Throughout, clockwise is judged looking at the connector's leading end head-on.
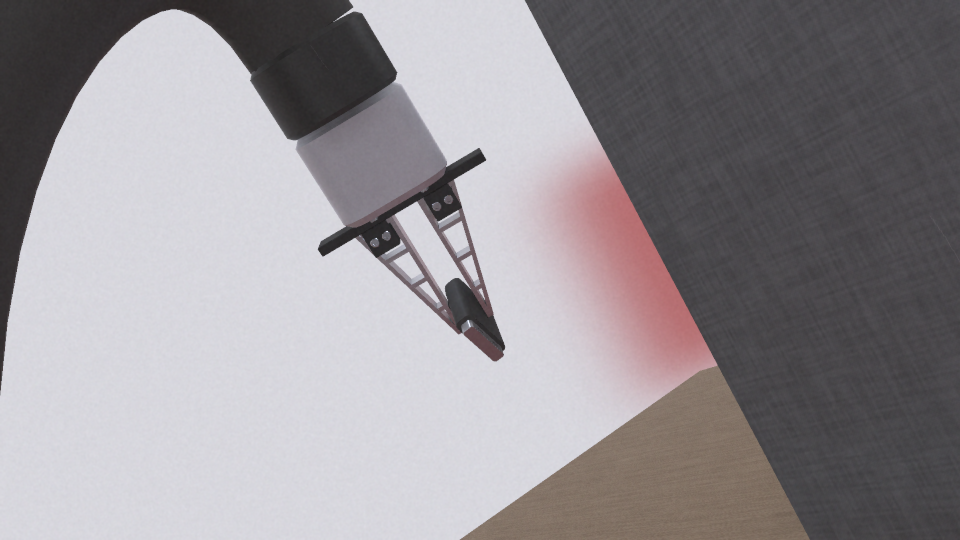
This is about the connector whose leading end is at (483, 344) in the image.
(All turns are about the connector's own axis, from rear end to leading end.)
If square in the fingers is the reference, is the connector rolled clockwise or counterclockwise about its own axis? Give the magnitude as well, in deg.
11° counterclockwise
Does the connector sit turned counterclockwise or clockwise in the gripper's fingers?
counterclockwise
